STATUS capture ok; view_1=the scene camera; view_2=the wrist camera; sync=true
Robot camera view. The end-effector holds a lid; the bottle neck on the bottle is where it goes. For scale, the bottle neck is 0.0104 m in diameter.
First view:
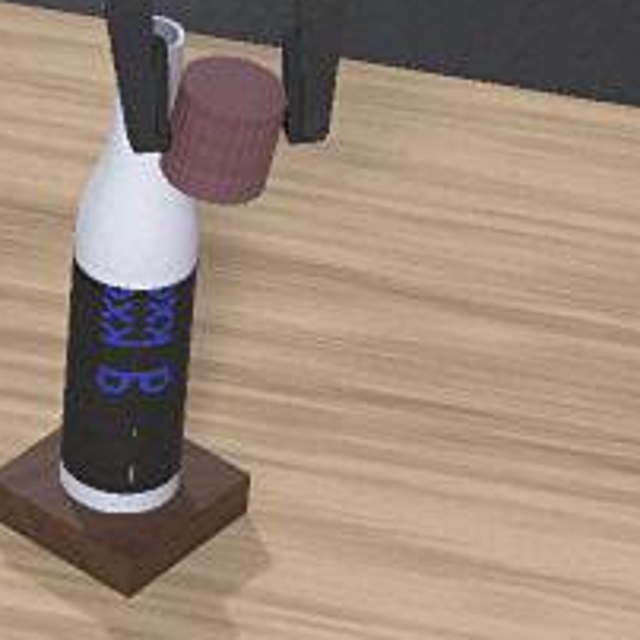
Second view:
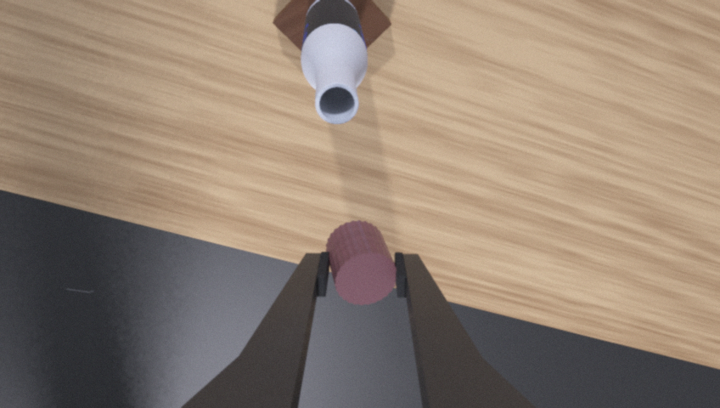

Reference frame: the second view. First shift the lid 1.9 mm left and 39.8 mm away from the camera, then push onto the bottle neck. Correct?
No. That move goes the wrong way. Swing the lid's tail end 8° left, pivoting on its leading end. Shift the lid 1.9 mm left and 39.8 mm toward the camera. Then slide it straight on.
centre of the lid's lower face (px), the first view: [212, 173]
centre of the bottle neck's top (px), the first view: [151, 33]
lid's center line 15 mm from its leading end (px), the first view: [234, 89]
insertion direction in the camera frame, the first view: [-0.02, 0.83, 0.56]
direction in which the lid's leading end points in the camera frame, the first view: [-0.17, 0.81, 0.56]
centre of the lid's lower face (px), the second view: [354, 245]
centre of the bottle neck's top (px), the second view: [337, 104]
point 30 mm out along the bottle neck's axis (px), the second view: [339, 156]
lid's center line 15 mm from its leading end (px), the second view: [366, 278]
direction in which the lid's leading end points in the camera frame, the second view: [-0.20, -0.49, 0.85]
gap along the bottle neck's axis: 1.3 mm
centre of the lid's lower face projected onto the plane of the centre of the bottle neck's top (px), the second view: [354, 242]
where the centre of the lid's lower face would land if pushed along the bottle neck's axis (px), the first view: [211, 180]
